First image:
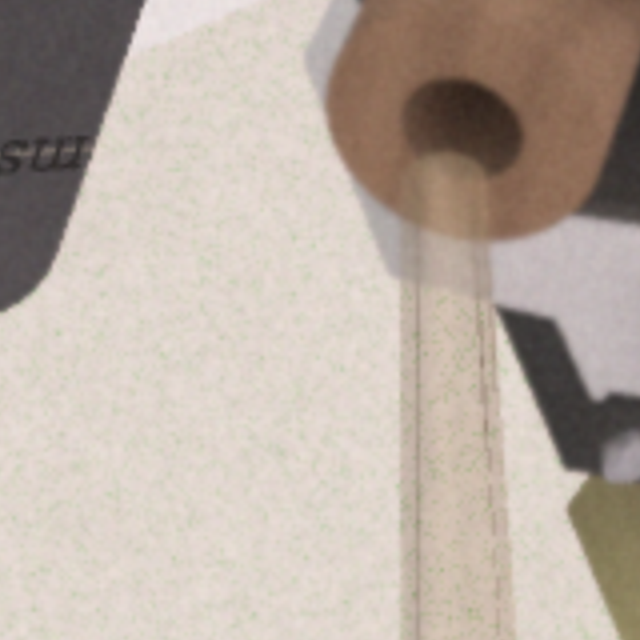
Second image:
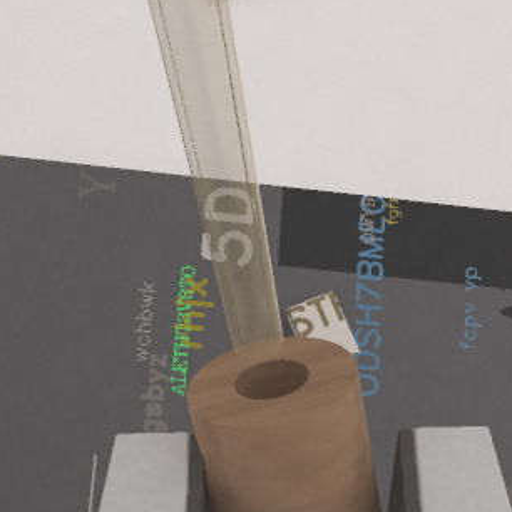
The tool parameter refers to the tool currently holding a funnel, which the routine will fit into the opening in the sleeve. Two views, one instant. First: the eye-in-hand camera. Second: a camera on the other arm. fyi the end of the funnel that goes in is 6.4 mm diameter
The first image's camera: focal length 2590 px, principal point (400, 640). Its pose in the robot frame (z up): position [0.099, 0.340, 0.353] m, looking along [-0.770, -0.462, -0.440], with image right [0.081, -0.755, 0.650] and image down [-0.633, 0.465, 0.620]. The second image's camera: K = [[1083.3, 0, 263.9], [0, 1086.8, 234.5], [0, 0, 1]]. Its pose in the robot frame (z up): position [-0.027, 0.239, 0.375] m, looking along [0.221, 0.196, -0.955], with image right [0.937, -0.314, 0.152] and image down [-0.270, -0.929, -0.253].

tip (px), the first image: (443, 182)
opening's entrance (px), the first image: (461, 129)
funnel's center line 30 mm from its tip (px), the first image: (456, 568)
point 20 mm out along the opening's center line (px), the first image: (375, 339)
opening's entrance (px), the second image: (271, 379)
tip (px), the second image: (258, 342)
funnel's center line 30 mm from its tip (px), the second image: (207, 91)
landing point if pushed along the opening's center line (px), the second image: (266, 381)
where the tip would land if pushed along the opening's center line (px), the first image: (462, 137)
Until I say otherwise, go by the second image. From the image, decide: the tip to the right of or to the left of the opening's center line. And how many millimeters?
left, 0.6 mm
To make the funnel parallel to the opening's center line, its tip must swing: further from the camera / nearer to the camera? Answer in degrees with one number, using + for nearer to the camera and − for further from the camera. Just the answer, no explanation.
+17
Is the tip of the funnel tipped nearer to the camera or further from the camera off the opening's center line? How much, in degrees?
further, 17°
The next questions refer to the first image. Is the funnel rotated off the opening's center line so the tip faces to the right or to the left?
left
